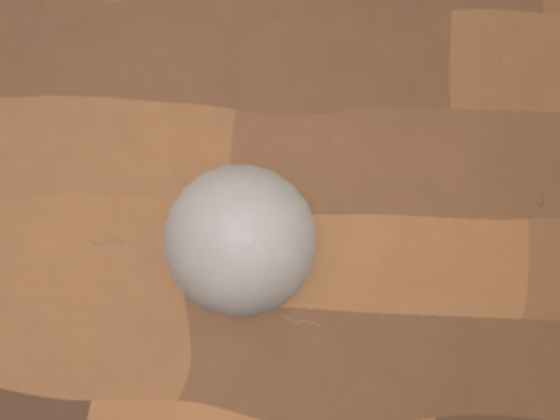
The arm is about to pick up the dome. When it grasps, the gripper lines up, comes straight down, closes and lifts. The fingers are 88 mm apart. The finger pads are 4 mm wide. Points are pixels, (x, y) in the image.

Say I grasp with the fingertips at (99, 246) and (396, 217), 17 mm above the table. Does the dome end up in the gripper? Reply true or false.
false
